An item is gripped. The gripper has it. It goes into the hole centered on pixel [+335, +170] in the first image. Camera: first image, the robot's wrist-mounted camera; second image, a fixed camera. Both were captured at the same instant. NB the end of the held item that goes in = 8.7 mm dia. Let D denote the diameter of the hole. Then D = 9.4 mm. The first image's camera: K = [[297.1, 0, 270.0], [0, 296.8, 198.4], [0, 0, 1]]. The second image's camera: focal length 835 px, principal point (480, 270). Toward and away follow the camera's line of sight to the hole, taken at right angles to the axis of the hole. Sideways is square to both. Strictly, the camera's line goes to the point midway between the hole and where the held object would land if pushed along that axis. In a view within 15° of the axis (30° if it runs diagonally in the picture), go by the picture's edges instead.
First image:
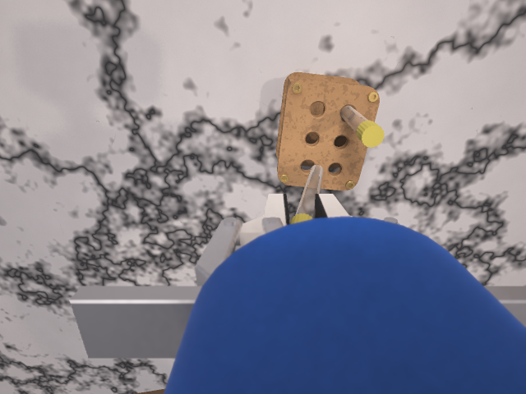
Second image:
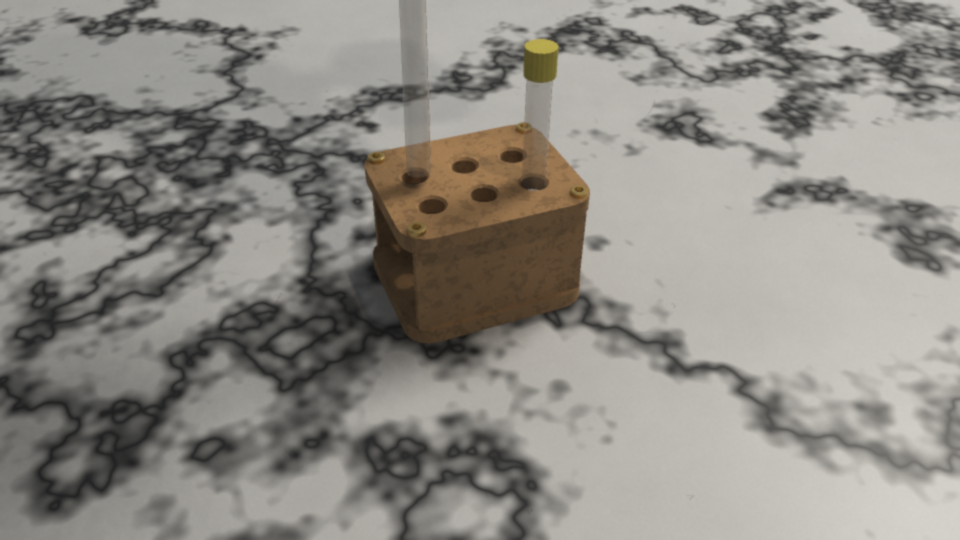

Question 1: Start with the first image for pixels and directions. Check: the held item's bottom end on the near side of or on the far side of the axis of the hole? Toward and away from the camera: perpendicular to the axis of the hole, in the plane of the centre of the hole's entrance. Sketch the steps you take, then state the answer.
The first image: tip at (317, 170), hole at (335, 170)
The second image: tip at (418, 173), hole at (431, 204)
Let g be the gap along the axis, d the offset away from the first image's camera, and s the offset to the right in the first image
s ≈ -11.4 mm
In the first image it looks -5.3 mm out along the axis: 0.43 g + 0.9 d + 0.06 s = -5.3
In the second image it looks 11.1 mm out along the axis: 0.81 g - 0.45 d - 0.37 s = 11.1
Solving: g = 4.5 mm, d = -7.3 mm
So: Near side
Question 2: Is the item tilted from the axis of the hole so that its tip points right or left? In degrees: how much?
8° right
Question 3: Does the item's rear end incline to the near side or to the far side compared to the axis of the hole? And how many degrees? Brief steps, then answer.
Tip at (317, 170)
50 mm back along its center line: (310, 196)
If it were straight, that would be at (330, 206)
The difference has a component of 15.4 px to the near side
At about 1.65 px/mm, that's 15.4 / 1.65 = 9.3 mm
Its rear end leans asin(9.3 / 50) = 11° that way, so its tip points to the far side
So: 11° to the near side
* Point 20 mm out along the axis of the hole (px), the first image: (341, 182)
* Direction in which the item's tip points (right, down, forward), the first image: [0.21, -0.36, 0.91]
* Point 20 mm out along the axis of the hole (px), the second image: (429, 155)
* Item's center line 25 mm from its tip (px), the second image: (416, 104)
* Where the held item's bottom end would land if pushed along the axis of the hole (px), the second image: (419, 184)
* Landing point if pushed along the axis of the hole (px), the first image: (316, 167)
